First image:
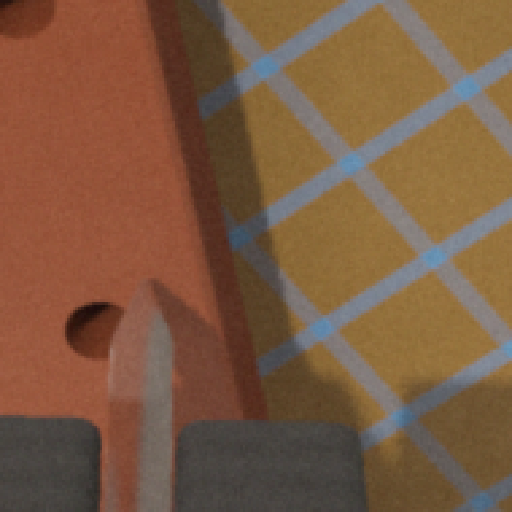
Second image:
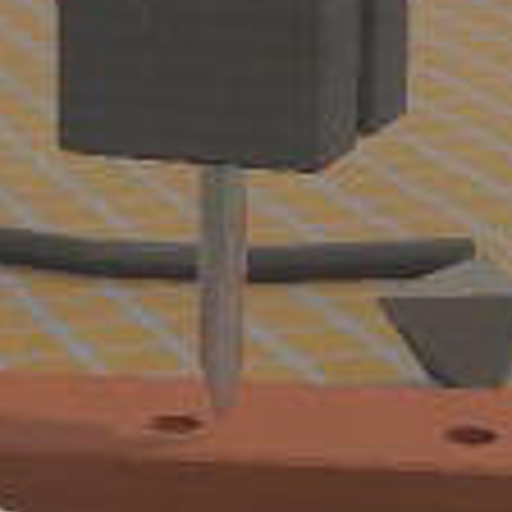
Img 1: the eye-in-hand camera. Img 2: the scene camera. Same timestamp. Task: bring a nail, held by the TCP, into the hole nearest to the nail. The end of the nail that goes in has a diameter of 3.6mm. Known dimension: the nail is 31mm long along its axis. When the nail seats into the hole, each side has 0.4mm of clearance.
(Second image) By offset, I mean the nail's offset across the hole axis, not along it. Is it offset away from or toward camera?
Toward
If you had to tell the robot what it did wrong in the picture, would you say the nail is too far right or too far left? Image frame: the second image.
I'd say it's too far right.
